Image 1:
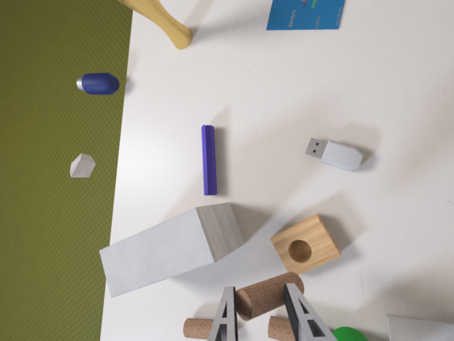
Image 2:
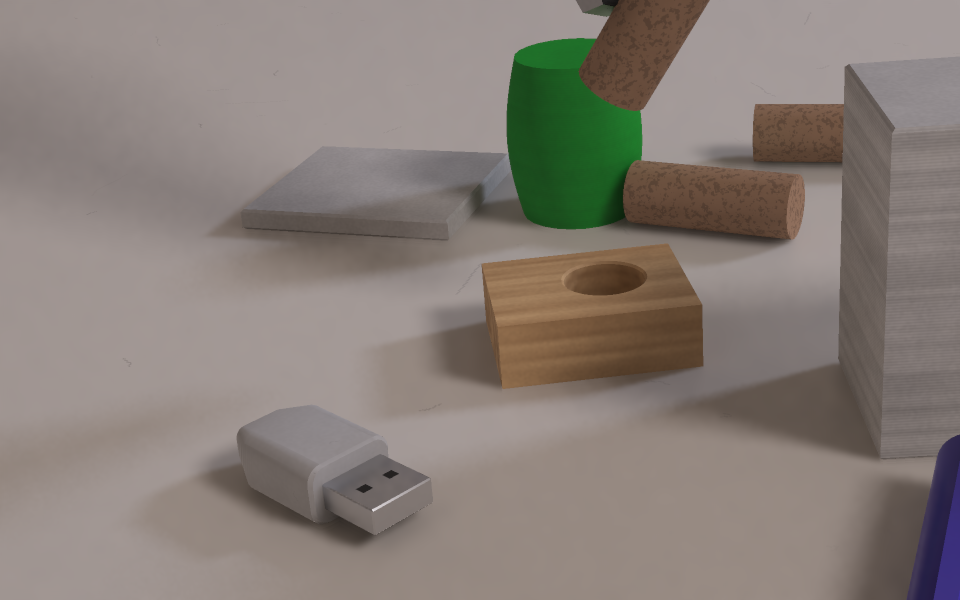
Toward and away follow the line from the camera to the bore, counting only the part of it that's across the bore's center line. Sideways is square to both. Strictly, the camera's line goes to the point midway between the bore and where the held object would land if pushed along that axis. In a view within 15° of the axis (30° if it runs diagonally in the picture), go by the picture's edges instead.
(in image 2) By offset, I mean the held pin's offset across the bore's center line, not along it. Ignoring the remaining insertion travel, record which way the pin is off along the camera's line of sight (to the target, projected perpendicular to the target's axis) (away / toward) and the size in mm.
Away, 10.1 mm

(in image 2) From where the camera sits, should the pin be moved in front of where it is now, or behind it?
in front

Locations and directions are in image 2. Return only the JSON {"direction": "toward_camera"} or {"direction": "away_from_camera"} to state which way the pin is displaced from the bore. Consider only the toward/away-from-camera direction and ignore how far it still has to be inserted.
{"direction": "away_from_camera"}

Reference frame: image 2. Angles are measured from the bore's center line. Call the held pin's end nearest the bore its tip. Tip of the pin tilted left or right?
Left

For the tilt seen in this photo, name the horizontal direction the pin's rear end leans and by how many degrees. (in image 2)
Right, 30.4°

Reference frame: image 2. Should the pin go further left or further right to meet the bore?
left

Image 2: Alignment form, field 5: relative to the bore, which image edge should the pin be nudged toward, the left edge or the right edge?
Left edge

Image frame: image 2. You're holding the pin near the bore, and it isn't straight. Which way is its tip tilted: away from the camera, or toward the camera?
away

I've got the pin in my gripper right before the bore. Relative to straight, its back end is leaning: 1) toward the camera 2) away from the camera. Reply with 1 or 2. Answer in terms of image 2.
1

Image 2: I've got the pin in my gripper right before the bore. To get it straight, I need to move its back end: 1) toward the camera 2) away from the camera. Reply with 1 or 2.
2
